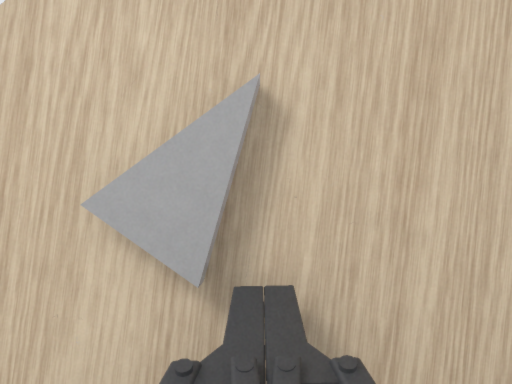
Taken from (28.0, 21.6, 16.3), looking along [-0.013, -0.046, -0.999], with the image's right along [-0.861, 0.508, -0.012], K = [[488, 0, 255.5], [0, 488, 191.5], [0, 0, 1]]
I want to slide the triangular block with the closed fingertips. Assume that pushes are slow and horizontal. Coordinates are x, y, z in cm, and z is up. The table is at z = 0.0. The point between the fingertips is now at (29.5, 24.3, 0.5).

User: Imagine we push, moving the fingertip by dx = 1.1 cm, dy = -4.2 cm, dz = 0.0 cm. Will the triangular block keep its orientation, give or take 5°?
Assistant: No
